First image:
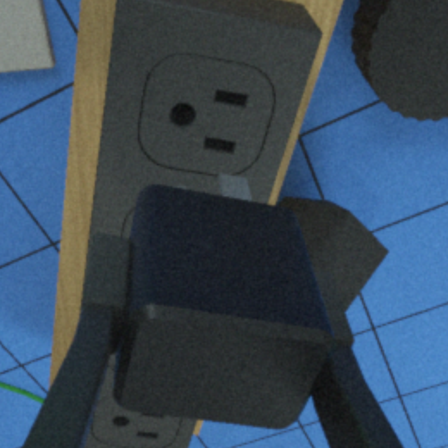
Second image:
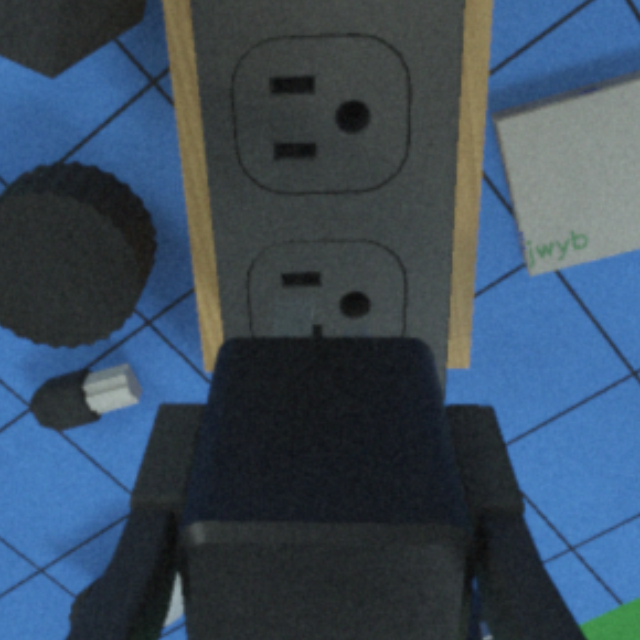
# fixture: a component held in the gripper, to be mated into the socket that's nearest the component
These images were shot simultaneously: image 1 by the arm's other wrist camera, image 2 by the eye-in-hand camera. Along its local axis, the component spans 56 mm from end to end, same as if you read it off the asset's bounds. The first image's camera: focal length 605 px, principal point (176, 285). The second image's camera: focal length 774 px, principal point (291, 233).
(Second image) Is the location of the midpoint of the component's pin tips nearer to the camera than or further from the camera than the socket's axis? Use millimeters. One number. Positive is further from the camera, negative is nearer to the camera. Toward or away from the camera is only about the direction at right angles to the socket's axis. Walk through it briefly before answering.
The second image: tip at (324, 333), socket at (326, 305)
The first image: tip at (203, 197), socket at (205, 119)
Let g be the gap along the axis, d the offset away from the second image's camera, and s the offset to the right in the second image
s ≈ -0.5 mm
In the second image it looks 4.8 mm out along the axis: 0.52 g + 0.86 d = 4.8
In the first image it looks 17.3 mm out along the axis: 0.4 g - 0.86 d - 0.32 s = 17.3
Solving: g = 23.8 mm, d = -8.8 mm
So: -8.8
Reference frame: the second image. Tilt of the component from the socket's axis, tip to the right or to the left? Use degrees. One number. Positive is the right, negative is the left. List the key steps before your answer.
Tip at (324, 333)
50 mm back along its center line: (325, 565)
If it were straight, that would be at (325, 565)
The difference has a component of 0.0 px to the left
At about 8.46 px/mm, that's 0.0 / 8.46 = 0.0 mm
Its back end leans asin(0.0 / 50) = 0° that way
So: 0
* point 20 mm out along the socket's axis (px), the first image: (209, 155)
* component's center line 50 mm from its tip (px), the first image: (218, 350)
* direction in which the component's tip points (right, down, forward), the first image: [-0.01, -0.62, 0.78]
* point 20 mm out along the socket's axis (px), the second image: (327, 361)
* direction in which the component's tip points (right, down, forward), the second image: [0.04, -0.43, 0.90]
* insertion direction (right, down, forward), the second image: [0.04, -0.43, 0.90]
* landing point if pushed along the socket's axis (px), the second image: (324, 268)
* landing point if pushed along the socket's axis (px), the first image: (199, 151)
